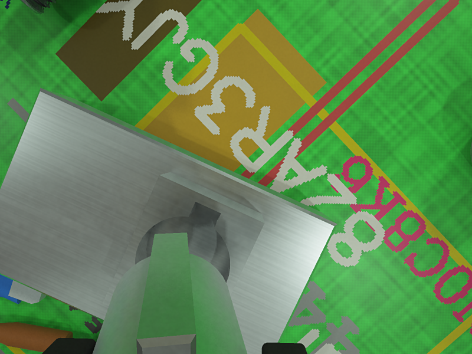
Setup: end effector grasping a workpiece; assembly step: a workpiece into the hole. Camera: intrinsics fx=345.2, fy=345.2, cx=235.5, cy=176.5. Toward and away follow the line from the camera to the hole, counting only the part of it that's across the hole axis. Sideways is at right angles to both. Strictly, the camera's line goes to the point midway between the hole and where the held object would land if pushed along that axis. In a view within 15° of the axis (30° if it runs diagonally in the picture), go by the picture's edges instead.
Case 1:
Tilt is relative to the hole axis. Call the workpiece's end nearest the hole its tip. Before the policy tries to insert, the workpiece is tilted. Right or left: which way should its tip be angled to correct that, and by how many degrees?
Right, 13 degrees

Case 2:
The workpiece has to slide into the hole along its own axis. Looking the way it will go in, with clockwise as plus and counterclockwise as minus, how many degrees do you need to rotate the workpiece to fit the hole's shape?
+24°

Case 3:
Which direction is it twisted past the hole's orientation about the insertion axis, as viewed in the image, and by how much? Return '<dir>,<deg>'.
counterclockwise,24

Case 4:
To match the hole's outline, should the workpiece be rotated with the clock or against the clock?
with

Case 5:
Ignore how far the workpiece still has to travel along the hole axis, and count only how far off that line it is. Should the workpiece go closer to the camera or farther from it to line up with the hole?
Closer

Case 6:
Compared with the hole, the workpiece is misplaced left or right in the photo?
Right

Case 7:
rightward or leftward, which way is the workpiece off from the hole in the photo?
rightward

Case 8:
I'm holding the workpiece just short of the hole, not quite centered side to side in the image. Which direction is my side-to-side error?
Rightward.
